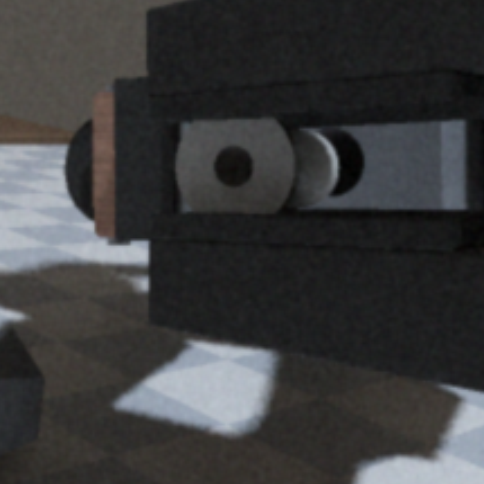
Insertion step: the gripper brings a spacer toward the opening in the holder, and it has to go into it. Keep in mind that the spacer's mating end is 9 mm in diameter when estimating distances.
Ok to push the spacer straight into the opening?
No. Shift the spacer 0.9 mm toward the top of the picture and 1.3 mm further from the camera. Then slide it straight in.

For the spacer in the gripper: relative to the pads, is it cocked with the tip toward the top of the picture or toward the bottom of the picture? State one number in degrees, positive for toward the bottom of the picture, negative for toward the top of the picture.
0
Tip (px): (300, 168)
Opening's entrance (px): (330, 162)
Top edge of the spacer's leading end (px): (302, 129)
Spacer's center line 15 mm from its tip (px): (256, 167)
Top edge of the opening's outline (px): (332, 127)
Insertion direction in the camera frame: [0.37, -0.01, 0.93]
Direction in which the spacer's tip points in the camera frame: [0.37, -0.01, 0.93]
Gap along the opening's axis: 17.4 mm
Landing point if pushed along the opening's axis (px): (339, 169)
